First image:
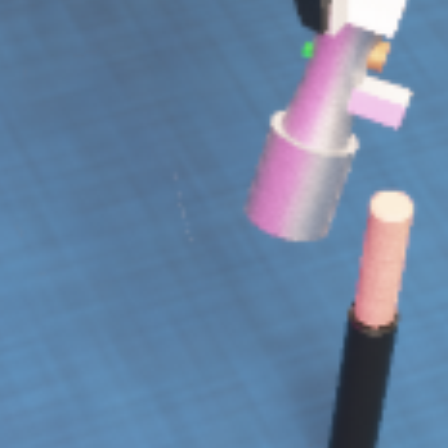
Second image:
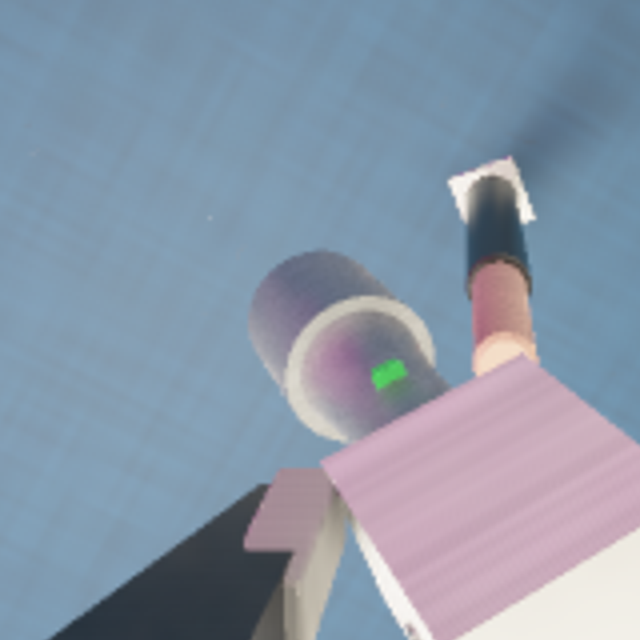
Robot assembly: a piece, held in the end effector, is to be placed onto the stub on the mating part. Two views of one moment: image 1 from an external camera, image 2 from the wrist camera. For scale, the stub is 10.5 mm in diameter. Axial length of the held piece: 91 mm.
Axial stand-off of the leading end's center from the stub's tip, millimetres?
10.8 mm
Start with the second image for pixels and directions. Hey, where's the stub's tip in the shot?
(505, 364)
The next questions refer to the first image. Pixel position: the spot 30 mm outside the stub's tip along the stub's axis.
(406, 116)
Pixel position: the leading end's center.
(285, 219)
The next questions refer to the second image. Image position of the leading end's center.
(315, 315)
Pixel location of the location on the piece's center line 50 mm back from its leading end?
(431, 450)
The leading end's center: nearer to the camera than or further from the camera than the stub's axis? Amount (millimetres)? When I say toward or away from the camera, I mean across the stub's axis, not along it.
Nearer, 8.5 mm
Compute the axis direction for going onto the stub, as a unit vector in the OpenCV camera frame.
[-0.04, -0.27, 0.96]
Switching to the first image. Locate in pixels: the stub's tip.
(392, 203)
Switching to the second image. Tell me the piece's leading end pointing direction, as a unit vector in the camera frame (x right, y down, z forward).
[-0.41, -0.25, 0.88]
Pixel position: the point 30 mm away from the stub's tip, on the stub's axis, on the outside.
(512, 445)
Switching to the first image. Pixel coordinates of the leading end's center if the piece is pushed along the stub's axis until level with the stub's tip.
(282, 249)
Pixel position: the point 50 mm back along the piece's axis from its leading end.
(349, 31)
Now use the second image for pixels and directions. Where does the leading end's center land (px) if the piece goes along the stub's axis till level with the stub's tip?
(324, 293)
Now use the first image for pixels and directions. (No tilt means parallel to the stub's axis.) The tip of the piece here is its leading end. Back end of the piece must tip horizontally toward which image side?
Left
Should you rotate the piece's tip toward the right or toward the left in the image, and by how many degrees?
Toward the right, 10.1°
